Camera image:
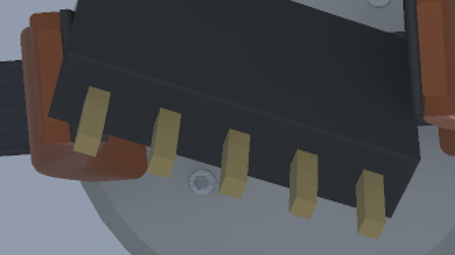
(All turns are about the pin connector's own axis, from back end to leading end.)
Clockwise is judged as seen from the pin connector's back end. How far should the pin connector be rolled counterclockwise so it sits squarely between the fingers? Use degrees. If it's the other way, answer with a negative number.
-25
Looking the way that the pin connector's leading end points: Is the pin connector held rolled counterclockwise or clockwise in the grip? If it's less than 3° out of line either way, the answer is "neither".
Counterclockwise
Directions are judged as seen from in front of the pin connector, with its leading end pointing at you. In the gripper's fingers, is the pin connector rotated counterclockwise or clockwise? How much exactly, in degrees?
Clockwise, 25°
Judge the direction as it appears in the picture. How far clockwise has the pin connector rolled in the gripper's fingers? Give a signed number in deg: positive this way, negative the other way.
25
